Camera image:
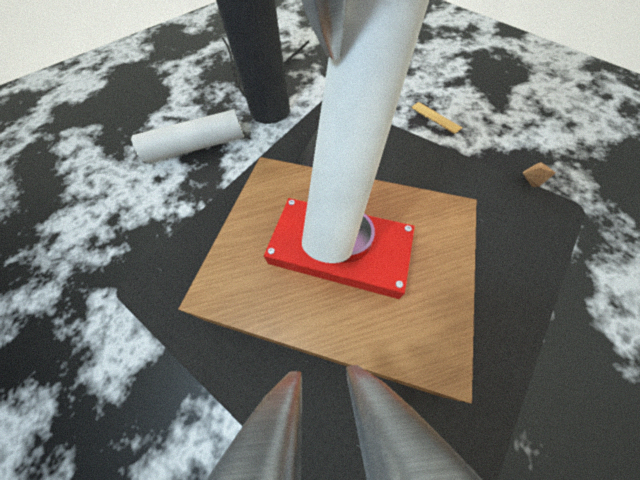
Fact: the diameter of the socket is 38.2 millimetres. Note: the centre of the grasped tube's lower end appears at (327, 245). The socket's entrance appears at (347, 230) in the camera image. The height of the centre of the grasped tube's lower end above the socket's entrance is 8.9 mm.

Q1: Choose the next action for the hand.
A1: Swing the grasped tube's tail end 9° to the left and 26° toward the viewer, pivoting on its lower end. Shift the grasped tube 14.9 mm to the right and 18.6 mm away from the viewer. Then slide it straight in.
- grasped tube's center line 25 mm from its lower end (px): (333, 216)
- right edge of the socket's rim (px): (371, 231)
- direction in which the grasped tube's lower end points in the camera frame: [-0.16, 0.79, 0.60]
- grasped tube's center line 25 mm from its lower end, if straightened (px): (326, 228)
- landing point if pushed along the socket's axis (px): (327, 250)
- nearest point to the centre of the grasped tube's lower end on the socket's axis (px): (348, 224)
